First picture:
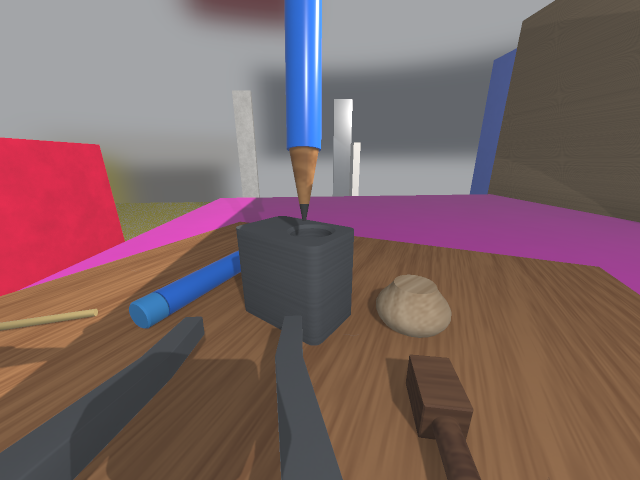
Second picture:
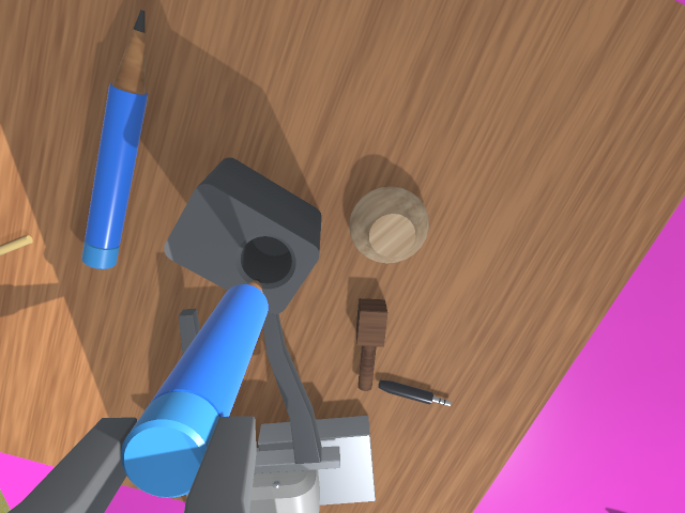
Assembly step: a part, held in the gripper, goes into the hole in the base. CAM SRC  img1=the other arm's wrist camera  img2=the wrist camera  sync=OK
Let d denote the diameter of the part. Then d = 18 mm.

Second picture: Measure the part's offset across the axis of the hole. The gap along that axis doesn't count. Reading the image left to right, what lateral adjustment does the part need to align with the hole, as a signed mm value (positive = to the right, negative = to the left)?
+0.8 mm
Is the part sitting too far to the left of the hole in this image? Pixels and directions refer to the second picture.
Yes
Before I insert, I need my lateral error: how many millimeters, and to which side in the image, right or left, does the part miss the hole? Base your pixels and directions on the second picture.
0.8 mm, left
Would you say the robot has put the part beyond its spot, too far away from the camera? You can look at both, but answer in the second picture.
Yes
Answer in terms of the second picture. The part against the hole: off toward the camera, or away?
away
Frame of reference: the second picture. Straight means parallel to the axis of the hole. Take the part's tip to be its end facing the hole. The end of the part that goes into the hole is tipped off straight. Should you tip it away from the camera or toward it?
toward
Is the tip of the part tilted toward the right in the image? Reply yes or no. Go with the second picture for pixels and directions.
yes
